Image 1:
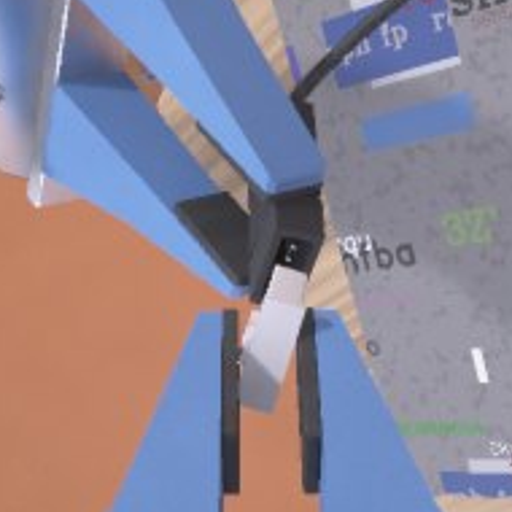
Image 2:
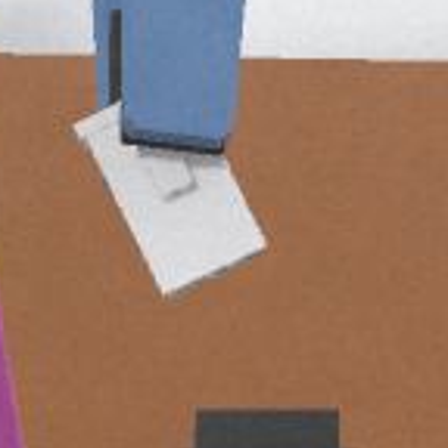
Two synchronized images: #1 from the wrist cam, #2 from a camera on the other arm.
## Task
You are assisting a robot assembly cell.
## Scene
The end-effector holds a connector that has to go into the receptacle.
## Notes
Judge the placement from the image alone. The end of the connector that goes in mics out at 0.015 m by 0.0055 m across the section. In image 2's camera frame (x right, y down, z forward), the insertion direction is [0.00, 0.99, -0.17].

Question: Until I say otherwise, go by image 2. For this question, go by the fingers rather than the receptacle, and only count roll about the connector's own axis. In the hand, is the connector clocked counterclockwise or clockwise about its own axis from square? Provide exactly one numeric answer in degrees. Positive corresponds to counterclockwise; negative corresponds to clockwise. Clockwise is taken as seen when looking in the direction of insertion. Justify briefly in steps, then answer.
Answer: Across its tip, its midline runs from (164, 299) to (266, 249)
Square in the fingers, that would run from (166, 296) to (263, 253)
So it's rolled about 17° clockwise
Answer: -17
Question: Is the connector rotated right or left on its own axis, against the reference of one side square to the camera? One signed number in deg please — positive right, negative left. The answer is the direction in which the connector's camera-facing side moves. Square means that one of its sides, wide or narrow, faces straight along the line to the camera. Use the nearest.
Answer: 4
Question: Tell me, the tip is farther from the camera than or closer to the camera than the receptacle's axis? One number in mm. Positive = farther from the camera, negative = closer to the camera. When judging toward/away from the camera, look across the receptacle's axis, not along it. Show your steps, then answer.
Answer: Image 2: tip at (215, 274), receptacle at (266, 417)
Image 1: tip at (279, 311), receptacle at (286, 271)
Let g be the gap along the axis, d the offset away from image 2's camera, and s the offset to the right in image 2
s ≈ -6.8 mm
In image 2 it looks 18.9 mm out along the axis: 0.97 g - 0.24 d - 0.01 s = 18.9
In image 1 it looks -1.5 mm across the axis (right is positive): 0.95 d - 0.3 s = -1.5
Solving: g = 18.5 mm, d = -3.7 mm
Answer: -3.7
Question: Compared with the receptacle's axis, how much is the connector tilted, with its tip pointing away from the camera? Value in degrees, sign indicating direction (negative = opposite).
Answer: 13
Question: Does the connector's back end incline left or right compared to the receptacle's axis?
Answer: Left
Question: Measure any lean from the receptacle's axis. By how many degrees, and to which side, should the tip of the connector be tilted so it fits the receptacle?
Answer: 26° to the left
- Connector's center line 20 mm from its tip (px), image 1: (270, 347)
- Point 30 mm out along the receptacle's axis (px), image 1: (292, 394)
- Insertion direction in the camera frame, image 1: [0.00, -0.72, 0.70]
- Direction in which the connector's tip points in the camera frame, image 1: [0.10, -0.29, 0.95]
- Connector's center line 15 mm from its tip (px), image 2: (165, 171)
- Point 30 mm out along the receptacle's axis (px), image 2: (266, 205)
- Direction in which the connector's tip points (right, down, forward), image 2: [0.44, 0.90, 0.06]
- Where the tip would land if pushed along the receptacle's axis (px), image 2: (215, 410)
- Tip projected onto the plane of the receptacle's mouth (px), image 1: (276, 239)
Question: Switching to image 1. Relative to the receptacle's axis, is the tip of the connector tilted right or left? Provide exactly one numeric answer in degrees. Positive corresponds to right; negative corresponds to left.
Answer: 4
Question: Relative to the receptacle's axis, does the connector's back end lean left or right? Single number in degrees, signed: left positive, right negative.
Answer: 4
